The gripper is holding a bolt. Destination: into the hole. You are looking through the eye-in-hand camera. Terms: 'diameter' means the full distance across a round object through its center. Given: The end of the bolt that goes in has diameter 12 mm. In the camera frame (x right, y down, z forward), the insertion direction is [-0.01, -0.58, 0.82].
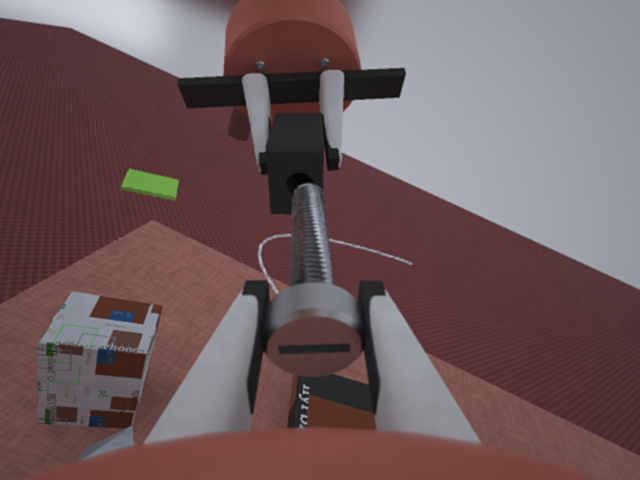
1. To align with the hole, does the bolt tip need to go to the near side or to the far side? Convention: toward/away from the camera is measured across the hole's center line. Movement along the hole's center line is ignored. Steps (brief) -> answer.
Tip at [308, 197], hole at [300, 185]
Gap along the axis ≈ 26.3 mm
Pushed straight in, it lands at [309, 166]
Its miss has a component of 19.3 px to the near side
Scale that way ≈ 2.05 px/mm
Offset = 19.3 / 2.05 = 9.4 mm
So: Far side

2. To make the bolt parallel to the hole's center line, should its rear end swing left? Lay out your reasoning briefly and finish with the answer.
Tip at [308, 197]
50 mm back along its center line: [312, 290]
If it were straight, that would be at [305, 293]
The difference has a component of 6.8 px right
At about 3.86 px/mm, that's 6.8 / 3.86 = 1.8 mm
Its rear end leans asin(1.8 / 50) = 2° that way, so its tip points left
So: Yes

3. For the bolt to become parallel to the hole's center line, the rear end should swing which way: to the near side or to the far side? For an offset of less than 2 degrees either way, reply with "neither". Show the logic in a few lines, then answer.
If it were straight, the bolt would be seen about 30° from end-on
It's seen about 29° from end-on
Its rear end leans 30 - 29 = 1° to the near side, so its tip points to the far side
So: neither

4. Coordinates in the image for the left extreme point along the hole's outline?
[285, 184]

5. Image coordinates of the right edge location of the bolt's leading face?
[323, 197]

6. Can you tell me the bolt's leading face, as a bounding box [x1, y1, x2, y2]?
[293, 183, 323, 210]

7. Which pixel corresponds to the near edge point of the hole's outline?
[300, 172]

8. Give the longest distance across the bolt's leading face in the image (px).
31 px

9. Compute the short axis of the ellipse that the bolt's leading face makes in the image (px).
27 px

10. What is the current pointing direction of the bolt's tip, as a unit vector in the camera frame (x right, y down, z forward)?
[-0.04, -0.56, 0.82]

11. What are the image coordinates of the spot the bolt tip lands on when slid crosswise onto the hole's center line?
[297, 217]

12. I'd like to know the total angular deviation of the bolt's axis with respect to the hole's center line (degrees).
2 degrees
